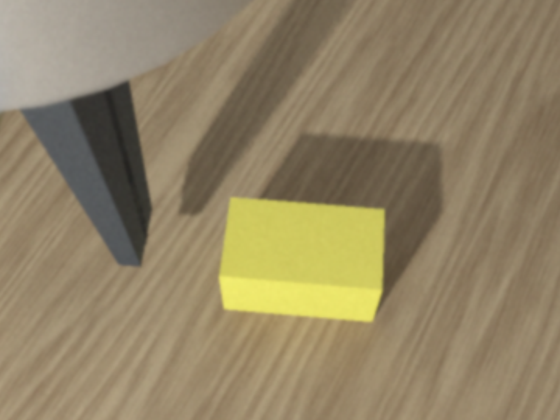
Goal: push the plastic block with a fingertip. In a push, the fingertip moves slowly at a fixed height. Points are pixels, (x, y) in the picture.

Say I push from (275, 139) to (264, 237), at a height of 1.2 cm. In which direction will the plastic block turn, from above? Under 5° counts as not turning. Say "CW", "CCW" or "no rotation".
CCW

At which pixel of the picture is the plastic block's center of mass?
(302, 260)

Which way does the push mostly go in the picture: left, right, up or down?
down
